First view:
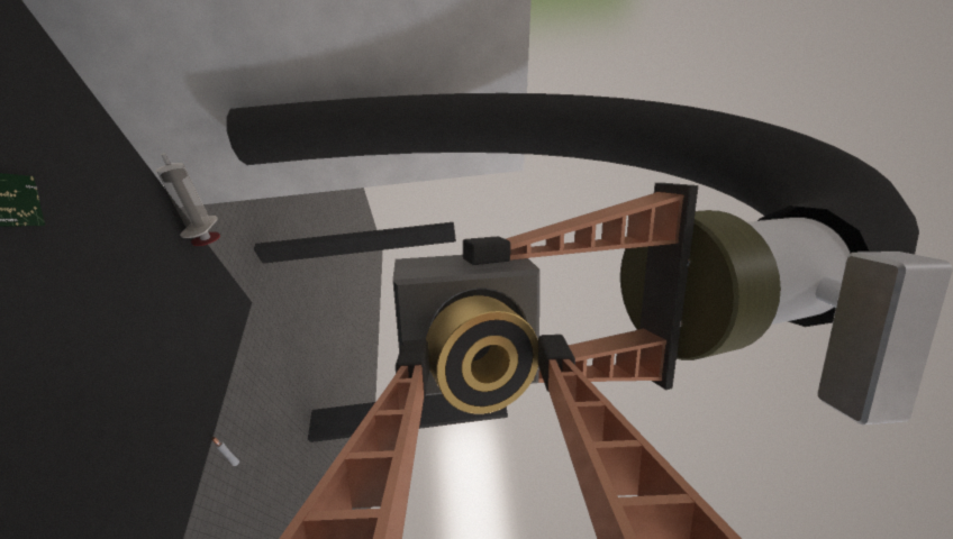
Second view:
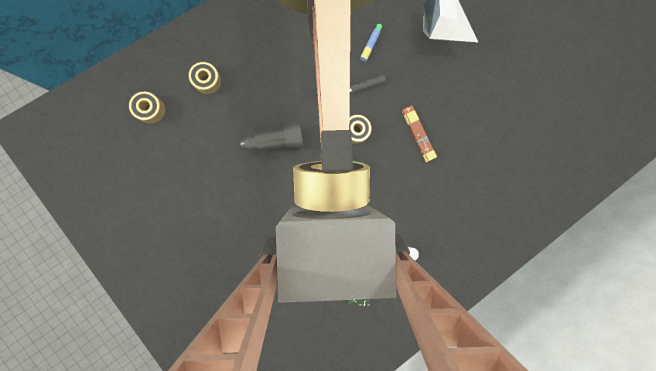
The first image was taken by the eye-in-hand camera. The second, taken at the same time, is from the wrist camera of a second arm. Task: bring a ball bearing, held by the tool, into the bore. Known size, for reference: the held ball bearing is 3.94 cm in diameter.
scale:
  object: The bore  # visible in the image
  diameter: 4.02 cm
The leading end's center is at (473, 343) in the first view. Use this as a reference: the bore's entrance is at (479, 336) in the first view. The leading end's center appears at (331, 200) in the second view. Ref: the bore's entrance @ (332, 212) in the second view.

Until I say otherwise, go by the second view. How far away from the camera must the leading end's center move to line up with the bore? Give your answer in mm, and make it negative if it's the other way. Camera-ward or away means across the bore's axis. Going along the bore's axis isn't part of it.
-3.2

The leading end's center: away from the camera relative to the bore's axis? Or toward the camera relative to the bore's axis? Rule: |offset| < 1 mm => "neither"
away

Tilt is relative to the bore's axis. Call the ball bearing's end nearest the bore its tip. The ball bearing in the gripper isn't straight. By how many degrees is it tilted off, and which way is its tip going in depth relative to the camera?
10.8°, tip away from the camera

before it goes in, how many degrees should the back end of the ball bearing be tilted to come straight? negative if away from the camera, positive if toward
-10.8°

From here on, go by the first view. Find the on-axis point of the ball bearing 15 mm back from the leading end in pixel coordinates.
(487, 360)

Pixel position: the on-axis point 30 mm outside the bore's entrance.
(493, 372)

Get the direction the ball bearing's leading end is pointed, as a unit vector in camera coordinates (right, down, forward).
[-0.34, -0.24, 0.91]

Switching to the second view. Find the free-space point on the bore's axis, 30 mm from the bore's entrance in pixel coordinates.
(330, 155)

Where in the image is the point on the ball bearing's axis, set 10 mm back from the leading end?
(331, 181)

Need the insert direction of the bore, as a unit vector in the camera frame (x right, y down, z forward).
[0.03, 1.00, 0.04]

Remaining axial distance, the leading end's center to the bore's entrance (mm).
6.5 mm

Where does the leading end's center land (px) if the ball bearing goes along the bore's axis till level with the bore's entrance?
(331, 212)

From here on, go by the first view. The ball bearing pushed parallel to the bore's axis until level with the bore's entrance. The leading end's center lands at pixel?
(471, 336)
